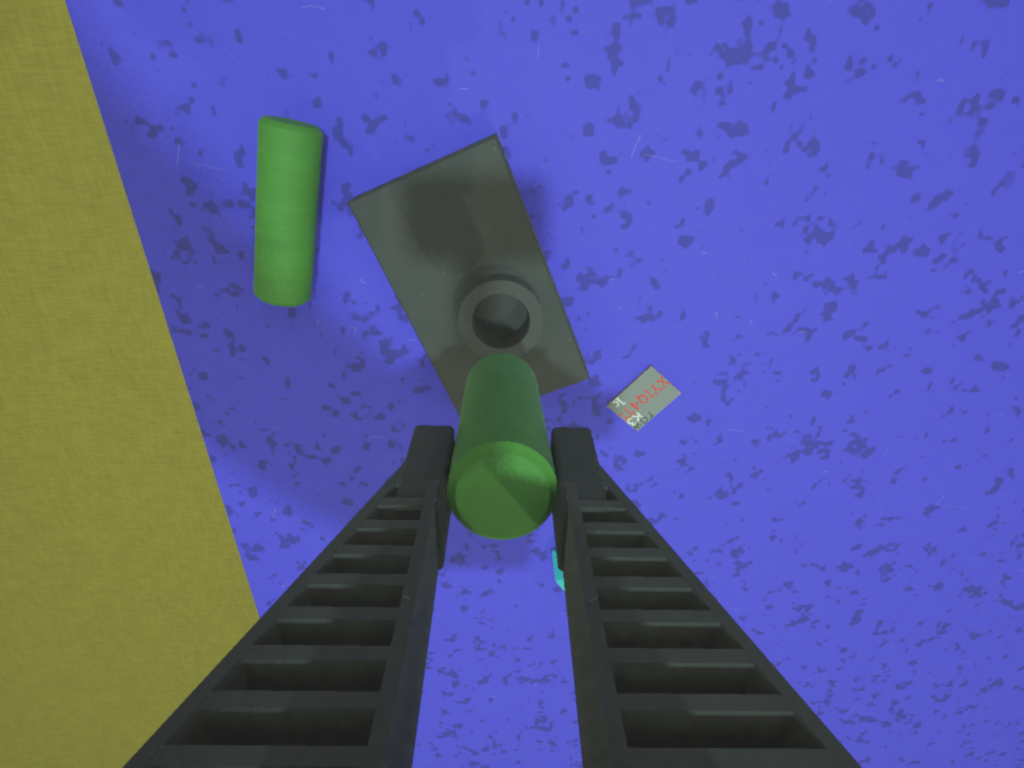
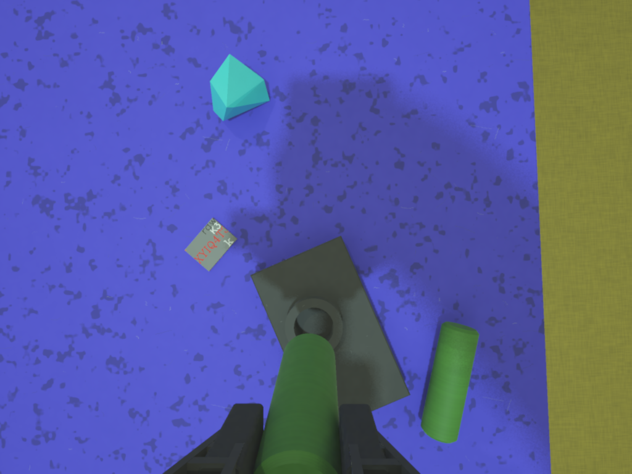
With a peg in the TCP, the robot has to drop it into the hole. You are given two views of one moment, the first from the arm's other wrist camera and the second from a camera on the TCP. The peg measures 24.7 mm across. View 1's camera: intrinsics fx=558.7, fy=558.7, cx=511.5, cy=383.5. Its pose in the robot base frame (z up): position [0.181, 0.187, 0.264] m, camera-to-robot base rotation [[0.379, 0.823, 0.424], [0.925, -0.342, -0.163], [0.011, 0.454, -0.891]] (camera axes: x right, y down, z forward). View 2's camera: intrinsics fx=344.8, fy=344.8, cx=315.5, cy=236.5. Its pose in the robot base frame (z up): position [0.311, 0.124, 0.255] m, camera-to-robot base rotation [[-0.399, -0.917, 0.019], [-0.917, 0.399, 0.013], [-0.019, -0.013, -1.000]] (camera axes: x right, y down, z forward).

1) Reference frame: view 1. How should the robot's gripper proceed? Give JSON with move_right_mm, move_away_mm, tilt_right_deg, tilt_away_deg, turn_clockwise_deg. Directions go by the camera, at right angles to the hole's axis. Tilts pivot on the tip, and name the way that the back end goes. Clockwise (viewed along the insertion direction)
{"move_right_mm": -0.7, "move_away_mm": -1.2, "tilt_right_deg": 0, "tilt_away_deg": 9, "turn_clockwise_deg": 0}
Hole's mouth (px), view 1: (500, 321)
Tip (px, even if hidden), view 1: (501, 385)
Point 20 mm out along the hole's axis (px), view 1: (500, 339)
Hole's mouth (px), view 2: (313, 327)
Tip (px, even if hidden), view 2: (309, 356)
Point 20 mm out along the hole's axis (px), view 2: (312, 335)
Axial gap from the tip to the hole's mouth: 60 mm
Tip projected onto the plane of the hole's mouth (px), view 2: (312, 325)
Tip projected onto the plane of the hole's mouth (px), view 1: (502, 324)

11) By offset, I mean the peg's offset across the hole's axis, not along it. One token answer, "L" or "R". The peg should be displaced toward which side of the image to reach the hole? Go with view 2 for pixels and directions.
R

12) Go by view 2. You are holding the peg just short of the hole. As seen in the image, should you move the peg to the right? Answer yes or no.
Yes
